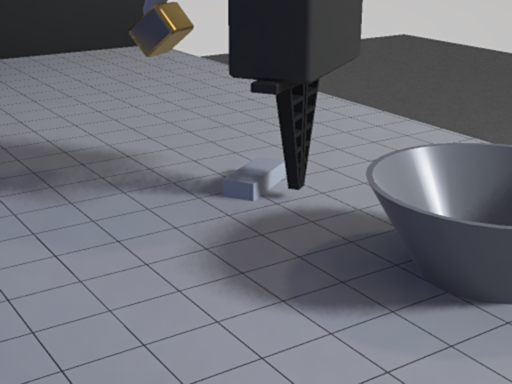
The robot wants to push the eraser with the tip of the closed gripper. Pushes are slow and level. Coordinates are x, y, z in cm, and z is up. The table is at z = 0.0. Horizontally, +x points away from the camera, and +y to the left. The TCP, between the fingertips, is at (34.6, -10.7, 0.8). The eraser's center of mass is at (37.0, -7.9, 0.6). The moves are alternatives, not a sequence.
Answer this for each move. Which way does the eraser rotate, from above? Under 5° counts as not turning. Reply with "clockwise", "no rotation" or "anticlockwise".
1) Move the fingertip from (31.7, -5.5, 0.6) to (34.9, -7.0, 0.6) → no rotation
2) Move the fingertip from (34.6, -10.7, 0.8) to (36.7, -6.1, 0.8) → clockwise
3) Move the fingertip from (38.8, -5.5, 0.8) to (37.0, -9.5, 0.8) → clockwise
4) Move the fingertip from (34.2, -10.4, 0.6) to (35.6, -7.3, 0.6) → clockwise
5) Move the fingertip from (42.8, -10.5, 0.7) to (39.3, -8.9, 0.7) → no rotation
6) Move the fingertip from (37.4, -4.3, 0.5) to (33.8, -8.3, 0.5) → anticlockwise
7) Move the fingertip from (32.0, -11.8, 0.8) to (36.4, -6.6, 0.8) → clockwise
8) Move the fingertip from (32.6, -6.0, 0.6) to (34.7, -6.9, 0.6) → no rotation
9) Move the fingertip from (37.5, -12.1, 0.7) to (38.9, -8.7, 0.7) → anticlockwise
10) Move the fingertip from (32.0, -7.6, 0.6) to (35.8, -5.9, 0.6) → clockwise
